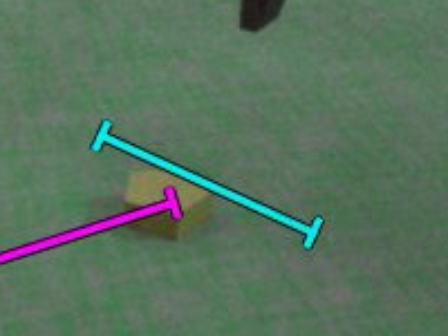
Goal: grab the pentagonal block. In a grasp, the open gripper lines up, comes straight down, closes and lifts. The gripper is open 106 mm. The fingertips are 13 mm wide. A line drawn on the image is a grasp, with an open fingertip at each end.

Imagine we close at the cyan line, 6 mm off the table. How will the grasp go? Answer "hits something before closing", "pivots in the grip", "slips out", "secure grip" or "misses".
slips out
